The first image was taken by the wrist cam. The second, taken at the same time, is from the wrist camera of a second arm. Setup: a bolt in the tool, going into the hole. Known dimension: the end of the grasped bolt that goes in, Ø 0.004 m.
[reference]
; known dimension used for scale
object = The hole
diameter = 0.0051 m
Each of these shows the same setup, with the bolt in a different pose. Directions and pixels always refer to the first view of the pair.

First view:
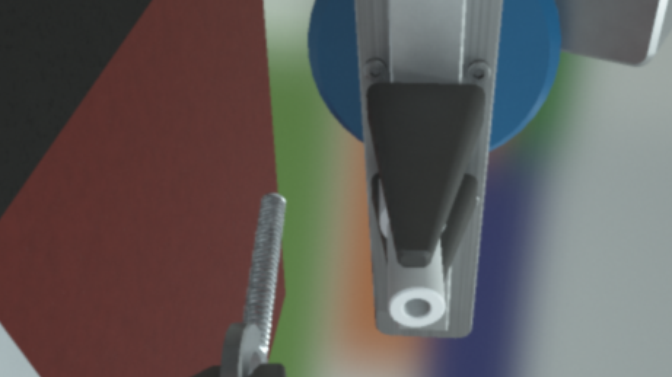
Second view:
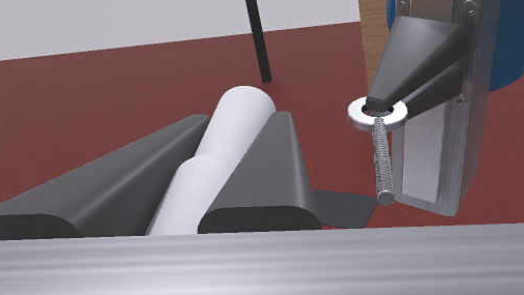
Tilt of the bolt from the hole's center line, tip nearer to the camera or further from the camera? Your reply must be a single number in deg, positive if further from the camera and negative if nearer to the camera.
0.0
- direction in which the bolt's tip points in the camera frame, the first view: [-0.01, -0.79, 0.62]

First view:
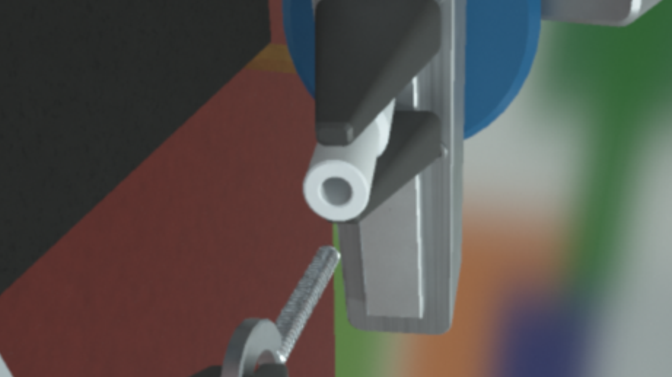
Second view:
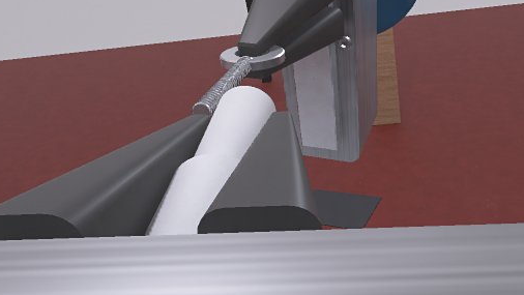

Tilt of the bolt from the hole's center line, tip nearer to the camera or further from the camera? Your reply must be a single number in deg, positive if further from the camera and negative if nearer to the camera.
3.4
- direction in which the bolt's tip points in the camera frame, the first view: [0.18, -0.57, 0.80]

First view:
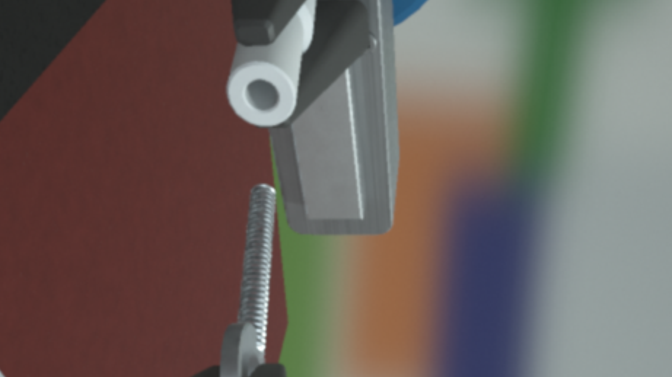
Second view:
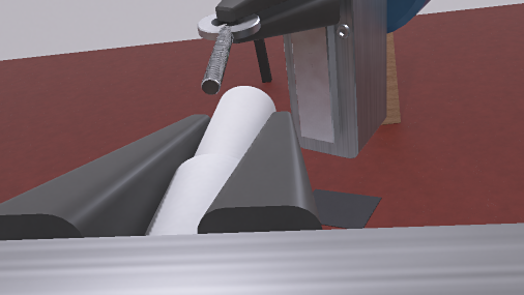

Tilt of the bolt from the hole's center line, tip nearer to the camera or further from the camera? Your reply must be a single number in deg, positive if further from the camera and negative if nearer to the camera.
-4.8
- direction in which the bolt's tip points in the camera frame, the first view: [-0.05, -0.82, 0.58]

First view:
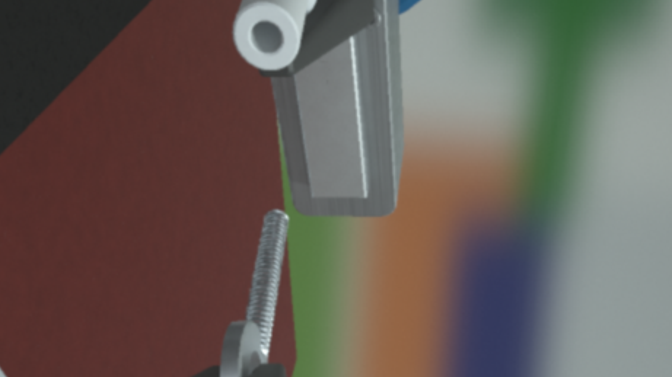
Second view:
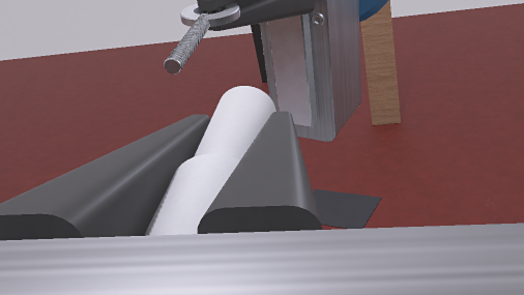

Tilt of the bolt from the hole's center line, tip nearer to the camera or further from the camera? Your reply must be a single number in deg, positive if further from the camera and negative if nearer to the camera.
0.0
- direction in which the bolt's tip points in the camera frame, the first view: [-0.01, -0.72, 0.69]

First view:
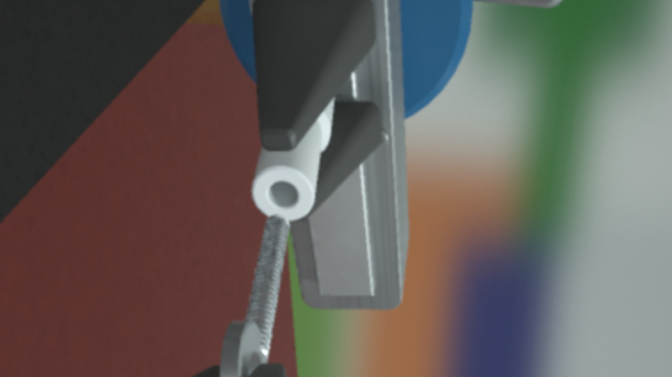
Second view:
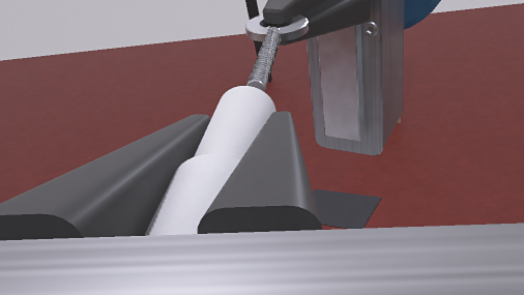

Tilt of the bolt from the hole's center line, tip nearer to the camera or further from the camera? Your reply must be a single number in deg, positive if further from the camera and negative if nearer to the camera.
0.0
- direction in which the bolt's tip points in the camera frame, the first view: [-0.01, -0.70, 0.71]

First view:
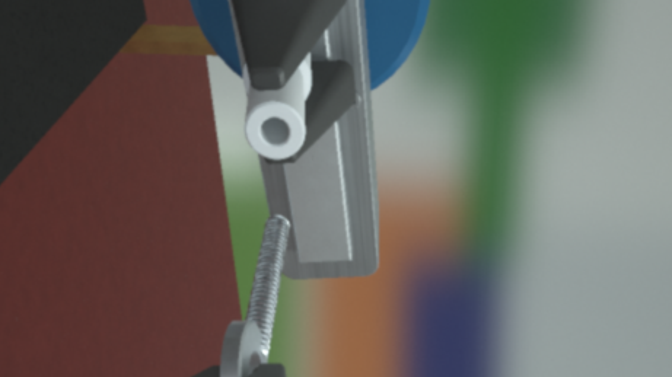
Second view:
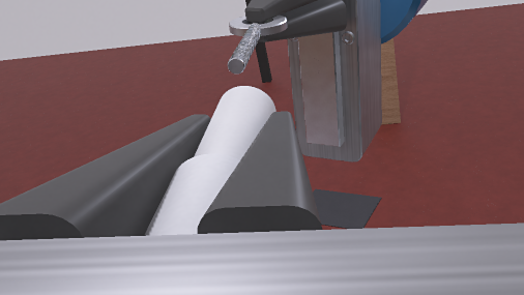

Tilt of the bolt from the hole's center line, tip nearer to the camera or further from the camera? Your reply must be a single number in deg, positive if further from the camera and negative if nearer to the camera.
-2.5
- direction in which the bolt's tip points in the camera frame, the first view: [-0.01, -0.70, 0.71]
